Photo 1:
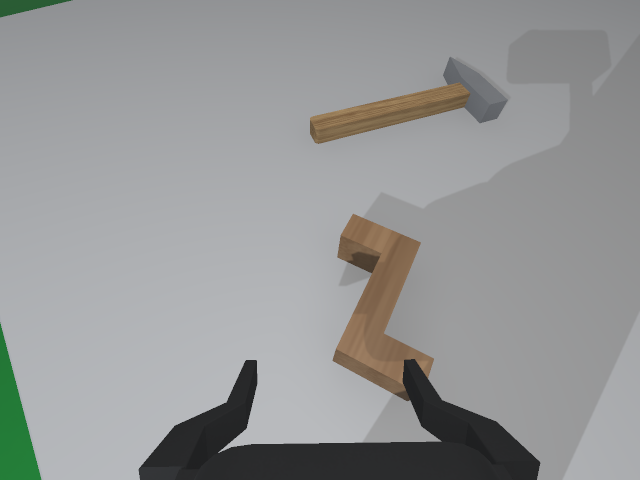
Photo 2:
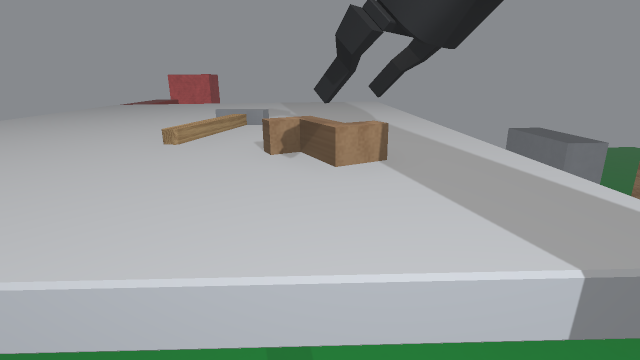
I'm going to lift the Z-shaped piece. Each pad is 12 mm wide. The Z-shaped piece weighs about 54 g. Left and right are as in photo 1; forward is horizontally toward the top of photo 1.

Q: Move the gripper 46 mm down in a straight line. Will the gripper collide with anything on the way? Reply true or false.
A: true
